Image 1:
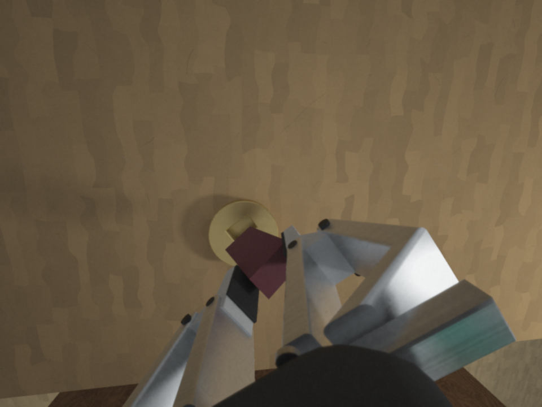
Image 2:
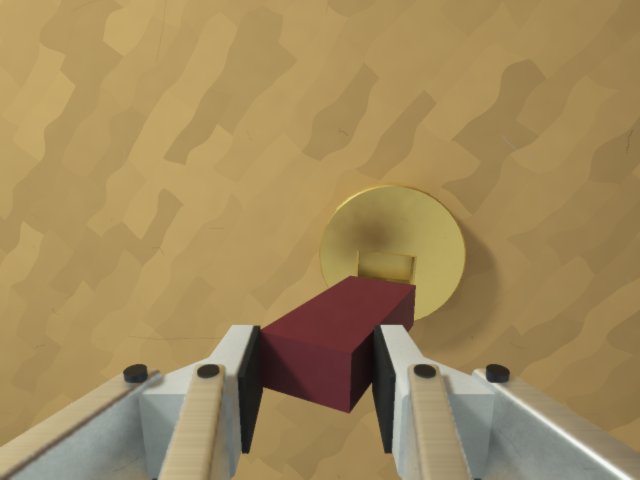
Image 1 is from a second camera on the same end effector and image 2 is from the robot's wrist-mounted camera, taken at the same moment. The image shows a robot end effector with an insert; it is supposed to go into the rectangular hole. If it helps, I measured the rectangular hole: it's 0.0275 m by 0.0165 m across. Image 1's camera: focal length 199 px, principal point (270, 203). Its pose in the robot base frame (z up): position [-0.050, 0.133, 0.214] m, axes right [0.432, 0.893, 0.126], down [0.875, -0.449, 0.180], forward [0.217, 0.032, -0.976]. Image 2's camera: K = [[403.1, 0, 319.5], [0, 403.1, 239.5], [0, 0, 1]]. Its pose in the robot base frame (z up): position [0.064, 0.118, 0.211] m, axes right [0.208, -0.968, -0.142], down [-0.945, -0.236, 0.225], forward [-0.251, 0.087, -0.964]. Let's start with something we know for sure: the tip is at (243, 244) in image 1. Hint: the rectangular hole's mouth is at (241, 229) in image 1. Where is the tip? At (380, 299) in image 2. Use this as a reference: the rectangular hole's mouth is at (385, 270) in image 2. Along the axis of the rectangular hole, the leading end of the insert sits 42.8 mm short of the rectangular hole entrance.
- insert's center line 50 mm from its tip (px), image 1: (267, 261)
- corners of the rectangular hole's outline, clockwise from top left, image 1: (225, 230), (247, 215), (257, 227), (235, 242)
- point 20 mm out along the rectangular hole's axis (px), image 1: (241, 235)
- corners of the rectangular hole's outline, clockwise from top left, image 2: (359, 252), (414, 257), (411, 289), (356, 283)
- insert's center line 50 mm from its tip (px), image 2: (326, 348)
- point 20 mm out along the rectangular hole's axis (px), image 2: (385, 284)
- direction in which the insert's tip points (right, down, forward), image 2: [0.45, -0.15, 0.88]
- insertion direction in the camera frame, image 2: [0.14, -0.23, 0.96]
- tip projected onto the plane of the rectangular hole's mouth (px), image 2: (380, 268)
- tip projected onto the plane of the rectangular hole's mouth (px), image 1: (244, 228)
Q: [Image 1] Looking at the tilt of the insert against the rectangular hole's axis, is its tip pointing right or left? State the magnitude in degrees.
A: left, 16 degrees
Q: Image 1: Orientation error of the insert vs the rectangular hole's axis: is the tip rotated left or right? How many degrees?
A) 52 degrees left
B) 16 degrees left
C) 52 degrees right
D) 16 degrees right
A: B
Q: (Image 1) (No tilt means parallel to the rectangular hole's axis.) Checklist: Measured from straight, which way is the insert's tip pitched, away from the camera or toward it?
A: The tip is pitched 10° away from the camera.
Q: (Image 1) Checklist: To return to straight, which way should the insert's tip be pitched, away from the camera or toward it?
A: The tip should be pitched 10° toward the camera.
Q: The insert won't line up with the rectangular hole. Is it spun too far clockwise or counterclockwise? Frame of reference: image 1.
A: It's spun 3° too far counterclockwise.
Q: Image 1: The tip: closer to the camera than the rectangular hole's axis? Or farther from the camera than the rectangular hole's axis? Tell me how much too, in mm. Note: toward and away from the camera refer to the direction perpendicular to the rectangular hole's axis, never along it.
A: closer, 1 mm
